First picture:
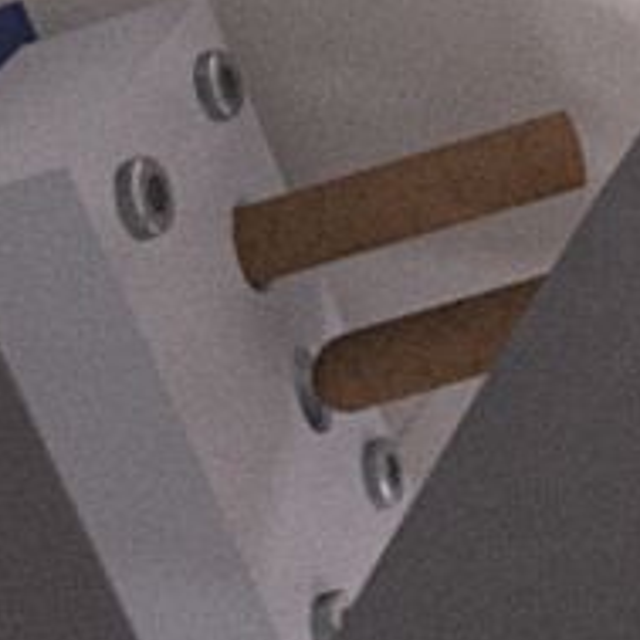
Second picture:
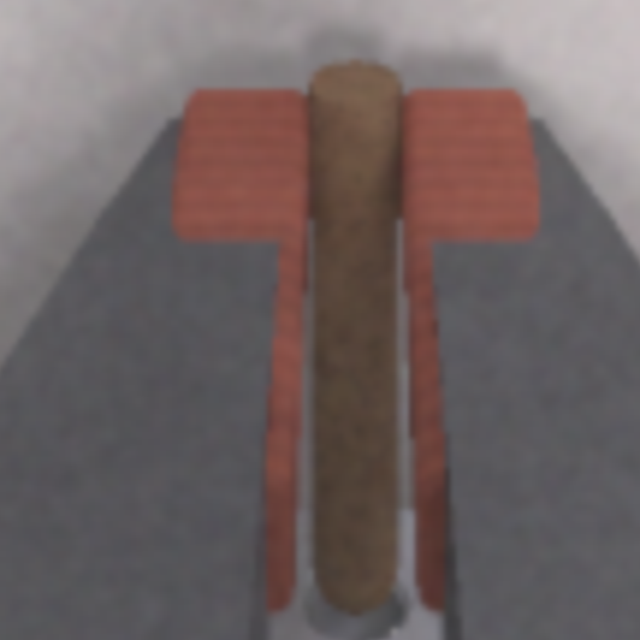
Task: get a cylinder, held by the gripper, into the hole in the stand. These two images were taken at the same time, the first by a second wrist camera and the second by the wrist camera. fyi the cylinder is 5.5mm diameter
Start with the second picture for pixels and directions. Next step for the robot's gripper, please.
It's lined up and straight, so slide it straight in.
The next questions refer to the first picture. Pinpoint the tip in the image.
(315, 382)
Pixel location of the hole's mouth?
(313, 384)
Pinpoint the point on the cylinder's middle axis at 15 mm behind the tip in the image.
(512, 324)
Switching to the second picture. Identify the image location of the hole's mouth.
(357, 604)
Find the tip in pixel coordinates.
(355, 602)
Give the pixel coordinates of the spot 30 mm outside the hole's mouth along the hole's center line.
(358, 181)
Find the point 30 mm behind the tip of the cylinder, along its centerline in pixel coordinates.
(355, 180)
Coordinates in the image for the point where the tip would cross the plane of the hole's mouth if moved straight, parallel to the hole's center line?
(355, 604)
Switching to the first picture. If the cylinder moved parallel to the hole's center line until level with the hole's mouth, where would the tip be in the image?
(313, 383)
